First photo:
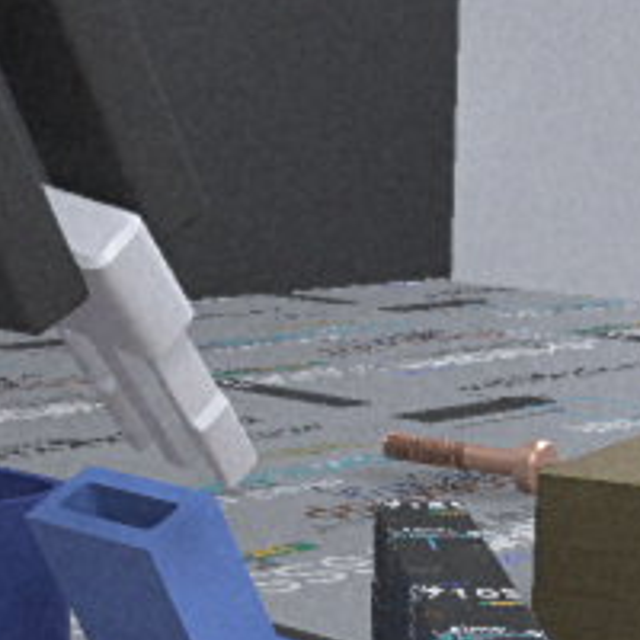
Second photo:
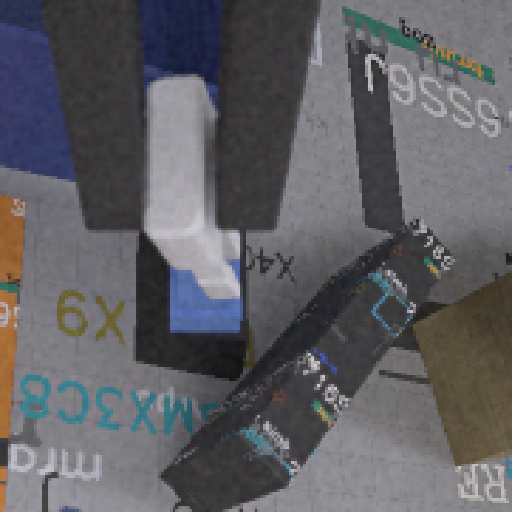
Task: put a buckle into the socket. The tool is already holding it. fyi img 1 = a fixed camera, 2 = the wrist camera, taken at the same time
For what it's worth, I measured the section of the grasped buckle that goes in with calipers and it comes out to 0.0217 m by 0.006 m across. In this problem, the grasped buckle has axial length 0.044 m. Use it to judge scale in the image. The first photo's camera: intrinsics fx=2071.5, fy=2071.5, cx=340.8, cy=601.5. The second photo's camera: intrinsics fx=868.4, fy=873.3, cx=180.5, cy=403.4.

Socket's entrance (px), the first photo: [117, 505]
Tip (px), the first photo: [194, 453]
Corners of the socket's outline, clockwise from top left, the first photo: [54, 506], [86, 480], [182, 504], [150, 531]
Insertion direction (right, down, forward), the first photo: [0.32, 0.78, 0.53]
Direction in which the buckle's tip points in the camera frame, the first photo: [0.34, 0.58, 0.74]
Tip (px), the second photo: [225, 250]
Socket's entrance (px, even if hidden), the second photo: [208, 193]
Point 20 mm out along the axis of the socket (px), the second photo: [211, 135]
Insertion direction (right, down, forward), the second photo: [0.00, 0.34, 0.94]
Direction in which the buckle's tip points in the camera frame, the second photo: [0.23, 0.16, 0.96]
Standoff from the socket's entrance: 10.5 mm
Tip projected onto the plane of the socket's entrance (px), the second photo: [223, 275]
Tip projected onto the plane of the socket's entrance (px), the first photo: [221, 516]

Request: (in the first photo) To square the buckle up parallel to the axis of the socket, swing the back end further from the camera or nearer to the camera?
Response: Further

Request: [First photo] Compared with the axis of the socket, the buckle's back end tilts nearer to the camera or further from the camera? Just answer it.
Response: Nearer

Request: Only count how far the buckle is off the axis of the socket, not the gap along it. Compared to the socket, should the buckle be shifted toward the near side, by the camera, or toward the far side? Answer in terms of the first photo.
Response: Toward the far side, 15.6 mm.

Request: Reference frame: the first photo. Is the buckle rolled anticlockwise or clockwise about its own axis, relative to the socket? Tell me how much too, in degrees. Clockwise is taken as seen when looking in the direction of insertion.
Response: Clockwise, 2°

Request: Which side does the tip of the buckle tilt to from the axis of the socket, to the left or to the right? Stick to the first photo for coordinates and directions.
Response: Right

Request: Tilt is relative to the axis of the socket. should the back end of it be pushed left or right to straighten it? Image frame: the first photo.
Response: right

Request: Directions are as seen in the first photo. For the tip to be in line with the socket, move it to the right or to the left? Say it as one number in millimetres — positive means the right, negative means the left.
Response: -12.6

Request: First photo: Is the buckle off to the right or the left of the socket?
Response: It's off to the right.
